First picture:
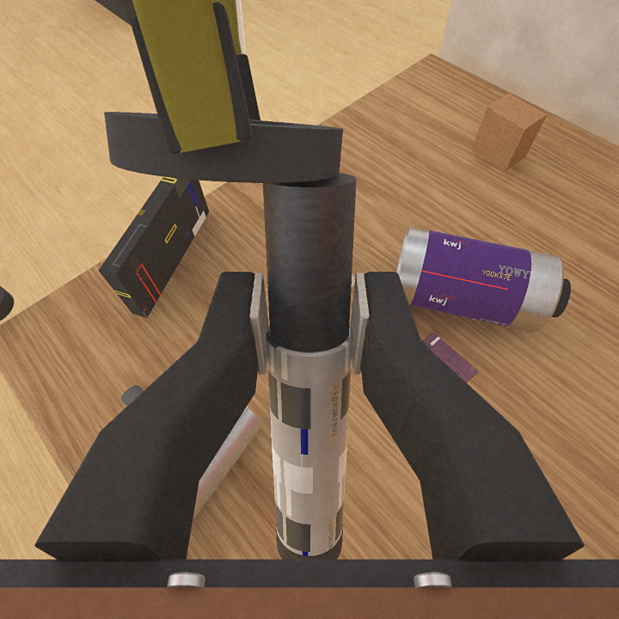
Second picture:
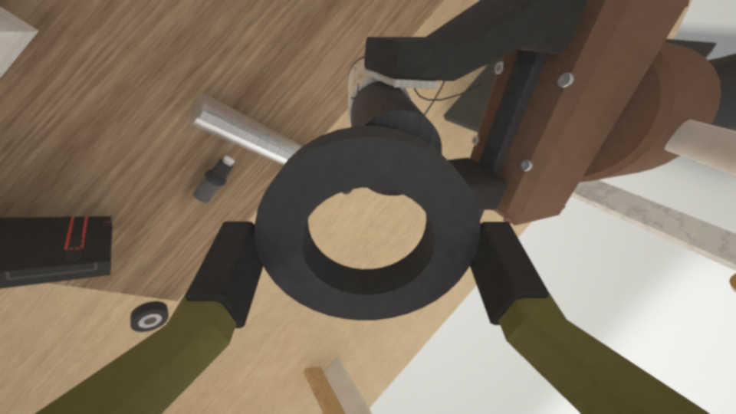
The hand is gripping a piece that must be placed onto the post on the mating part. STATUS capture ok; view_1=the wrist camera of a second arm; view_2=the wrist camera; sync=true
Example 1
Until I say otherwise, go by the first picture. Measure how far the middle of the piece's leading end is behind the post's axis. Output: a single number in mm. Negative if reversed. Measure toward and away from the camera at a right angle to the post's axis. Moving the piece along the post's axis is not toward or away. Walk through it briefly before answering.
The first picture: leading end at [230, 165], post at [309, 178]
The second picture: leading end at [367, 224], post at [396, 157]
Let g be the gap along the axis, d the offset away from the first picture's camera, and s the offset to the right in the first picture
s ≈ -18.6 mm
In the first picture it looks 3.0 mm out along the axis: 0.99 g + 0.17 d + 0.02 s = 3.0
In the second picture it looks -13.8 mm across the axis (right is positive): -0.92 d + 0.39 s = -13.8
Solving: g = 2.2 mm, d = 7.1 mm
=> 7.1
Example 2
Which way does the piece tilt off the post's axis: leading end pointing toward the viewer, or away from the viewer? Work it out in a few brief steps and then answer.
If it were straight, the piece would be seen about 82° from end-on
It's seen about 83° from end-on
Its rear end leans 83 - 82 = 1° away from the viewer, so its leading end points toward the viewer
=> toward
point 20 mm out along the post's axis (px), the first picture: [309, 80]
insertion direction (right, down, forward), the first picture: [0.00, 0.89, 0.45]
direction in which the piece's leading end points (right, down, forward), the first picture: [-0.07, 0.91, 0.42]
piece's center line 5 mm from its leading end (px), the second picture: [367, 235]
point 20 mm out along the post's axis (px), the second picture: [413, 201]
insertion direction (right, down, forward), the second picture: [-0.06, -0.55, 0.83]
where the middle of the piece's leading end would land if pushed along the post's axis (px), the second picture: [367, 220]
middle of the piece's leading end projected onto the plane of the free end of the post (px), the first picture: [230, 174]
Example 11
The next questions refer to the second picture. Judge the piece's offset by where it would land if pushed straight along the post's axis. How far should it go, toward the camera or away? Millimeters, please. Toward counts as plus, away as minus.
+16.9 mm
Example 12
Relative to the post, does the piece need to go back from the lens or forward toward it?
Forward toward the lens, 16.9 mm.
